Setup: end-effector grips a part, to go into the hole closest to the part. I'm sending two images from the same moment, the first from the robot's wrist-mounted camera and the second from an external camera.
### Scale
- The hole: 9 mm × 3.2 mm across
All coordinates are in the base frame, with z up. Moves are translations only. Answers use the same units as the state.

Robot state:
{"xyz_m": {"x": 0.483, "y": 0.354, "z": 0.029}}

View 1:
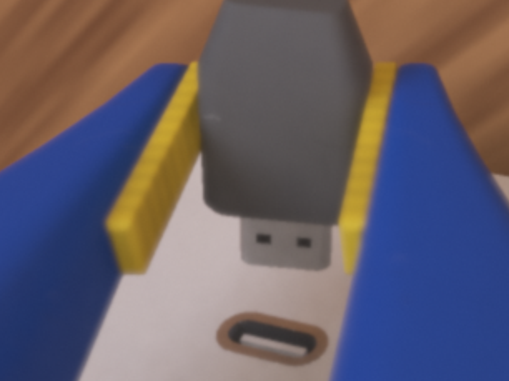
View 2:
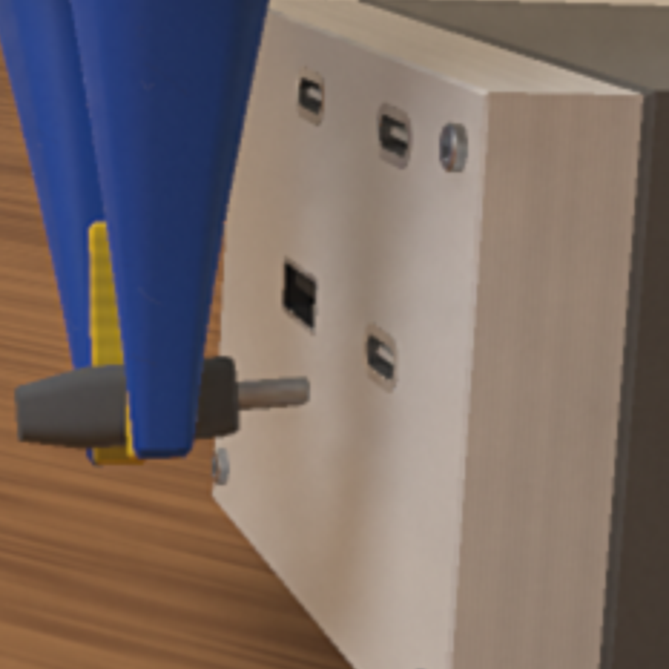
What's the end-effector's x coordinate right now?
0.483 m

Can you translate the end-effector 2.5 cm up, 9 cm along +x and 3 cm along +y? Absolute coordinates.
{"x": 0.573, "y": 0.384, "z": 0.054}
